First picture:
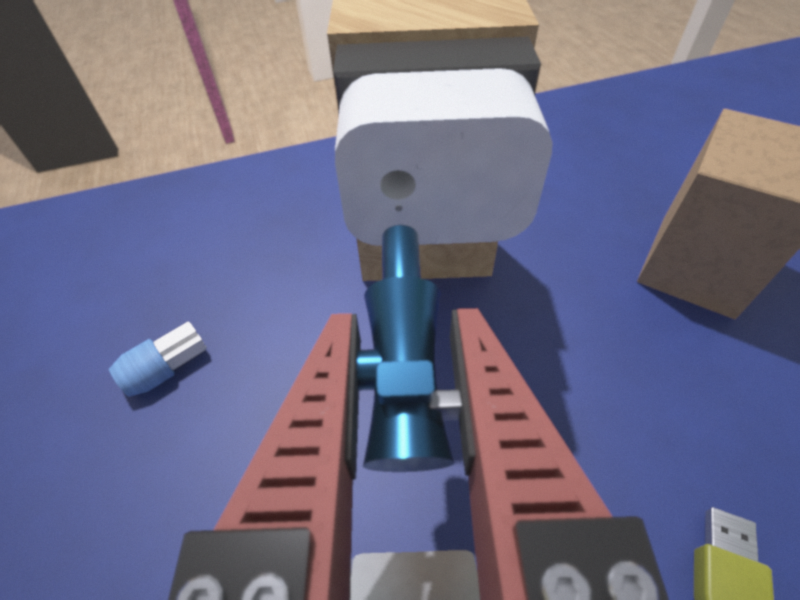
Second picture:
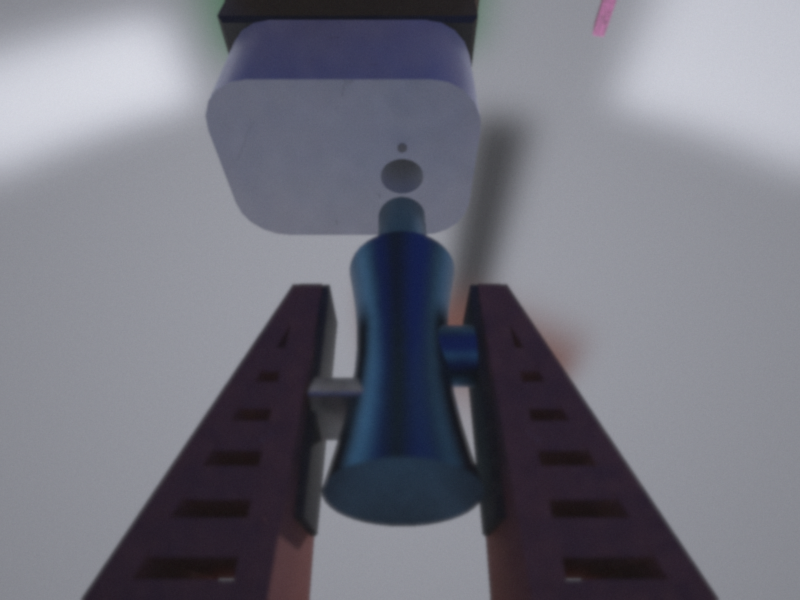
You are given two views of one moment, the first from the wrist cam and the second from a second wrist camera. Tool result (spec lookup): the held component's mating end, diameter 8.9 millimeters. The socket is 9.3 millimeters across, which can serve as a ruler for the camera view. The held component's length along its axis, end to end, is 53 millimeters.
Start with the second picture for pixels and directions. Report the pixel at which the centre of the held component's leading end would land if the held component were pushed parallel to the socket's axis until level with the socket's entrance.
(401, 164)
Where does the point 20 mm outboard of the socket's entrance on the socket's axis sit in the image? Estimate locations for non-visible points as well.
(402, 245)
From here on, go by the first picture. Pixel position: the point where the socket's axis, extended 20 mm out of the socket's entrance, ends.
(399, 239)
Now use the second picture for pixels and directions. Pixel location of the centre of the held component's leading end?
(401, 216)
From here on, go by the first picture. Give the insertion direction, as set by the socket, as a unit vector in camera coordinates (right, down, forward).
[-0.02, -0.78, 0.63]
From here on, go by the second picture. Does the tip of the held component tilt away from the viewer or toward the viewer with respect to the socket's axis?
away
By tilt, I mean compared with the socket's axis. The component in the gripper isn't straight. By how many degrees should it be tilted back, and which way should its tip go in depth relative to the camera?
10°, tip toward the camera
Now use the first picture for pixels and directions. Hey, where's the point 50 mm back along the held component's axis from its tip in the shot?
(407, 447)
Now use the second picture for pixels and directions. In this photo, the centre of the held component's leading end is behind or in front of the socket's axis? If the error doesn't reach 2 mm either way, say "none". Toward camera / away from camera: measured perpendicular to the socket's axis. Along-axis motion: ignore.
in front
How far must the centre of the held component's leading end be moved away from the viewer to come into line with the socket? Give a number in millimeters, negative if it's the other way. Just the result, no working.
3
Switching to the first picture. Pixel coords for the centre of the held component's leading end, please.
(400, 235)
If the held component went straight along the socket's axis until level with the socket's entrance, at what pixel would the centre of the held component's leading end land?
(398, 195)
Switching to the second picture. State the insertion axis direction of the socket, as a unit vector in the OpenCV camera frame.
[0.00, -0.81, 0.59]
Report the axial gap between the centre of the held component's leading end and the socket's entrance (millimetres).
15 mm
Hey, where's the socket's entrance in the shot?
(402, 176)
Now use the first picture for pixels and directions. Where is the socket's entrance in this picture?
(397, 185)
